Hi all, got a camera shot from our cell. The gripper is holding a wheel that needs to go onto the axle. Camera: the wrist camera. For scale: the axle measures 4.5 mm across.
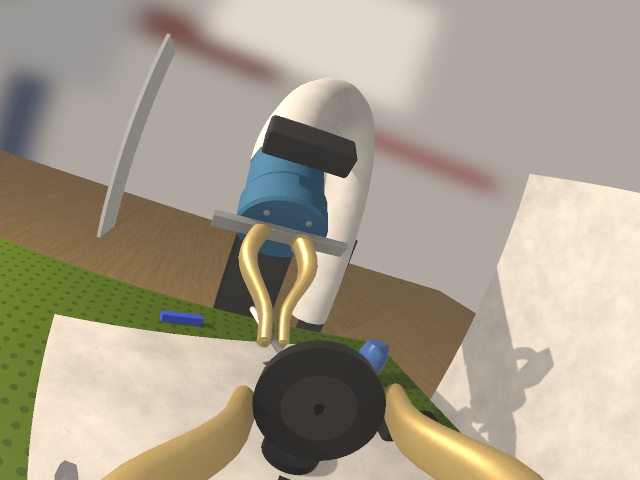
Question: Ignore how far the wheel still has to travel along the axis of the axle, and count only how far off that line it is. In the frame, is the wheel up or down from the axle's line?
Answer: It's up from the line in the frame.
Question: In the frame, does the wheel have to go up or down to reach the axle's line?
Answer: It has to go down in the frame.
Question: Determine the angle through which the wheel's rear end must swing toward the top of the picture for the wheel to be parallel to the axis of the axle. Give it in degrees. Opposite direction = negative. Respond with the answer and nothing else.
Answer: 0.6
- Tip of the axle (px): (280, 351)
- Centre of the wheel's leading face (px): (319, 397)
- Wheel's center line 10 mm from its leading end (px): (319, 409)
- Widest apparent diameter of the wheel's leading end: 124 px
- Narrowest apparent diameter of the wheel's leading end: 106 px
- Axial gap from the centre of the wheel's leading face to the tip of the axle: 0.069 m
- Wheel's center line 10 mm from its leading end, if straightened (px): (327, 408)
